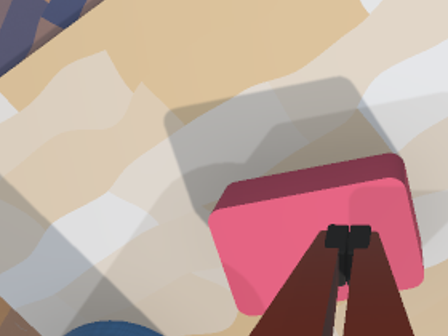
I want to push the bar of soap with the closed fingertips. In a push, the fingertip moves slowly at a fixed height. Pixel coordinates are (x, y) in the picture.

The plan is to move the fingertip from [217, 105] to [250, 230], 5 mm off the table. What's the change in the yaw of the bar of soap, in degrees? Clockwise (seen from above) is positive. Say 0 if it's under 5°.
-28

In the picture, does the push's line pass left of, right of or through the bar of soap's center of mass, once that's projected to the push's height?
Left of it

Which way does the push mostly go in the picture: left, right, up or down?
down
